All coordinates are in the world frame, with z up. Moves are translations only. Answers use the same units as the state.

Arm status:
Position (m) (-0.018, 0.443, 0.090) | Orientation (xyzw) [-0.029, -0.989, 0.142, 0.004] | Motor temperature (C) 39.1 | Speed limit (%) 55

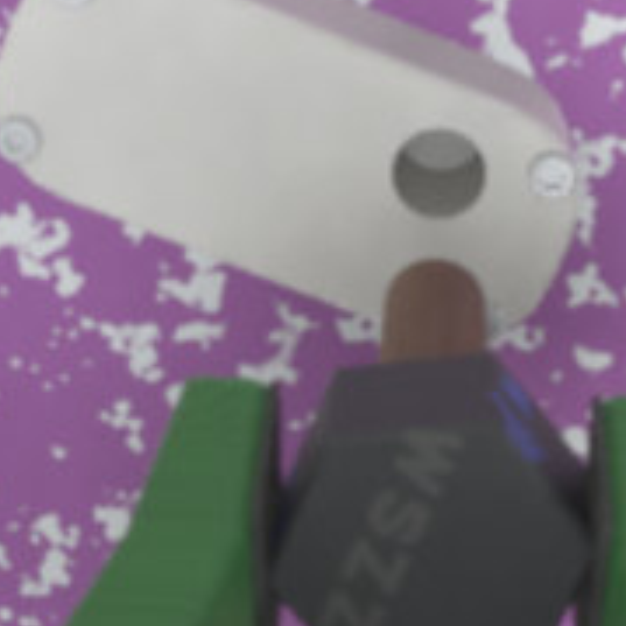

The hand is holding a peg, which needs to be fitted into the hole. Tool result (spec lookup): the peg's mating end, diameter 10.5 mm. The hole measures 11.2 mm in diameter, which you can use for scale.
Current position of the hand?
(-0.018, 0.443, 0.090)
